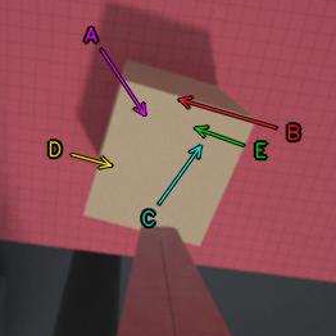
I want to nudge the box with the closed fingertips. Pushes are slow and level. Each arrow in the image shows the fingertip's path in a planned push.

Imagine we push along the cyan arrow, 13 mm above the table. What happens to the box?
It slides, and turns counterclockwise by about 35° (seen from above).

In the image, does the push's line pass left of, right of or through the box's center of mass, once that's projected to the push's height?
Right of it

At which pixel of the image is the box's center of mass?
(159, 142)
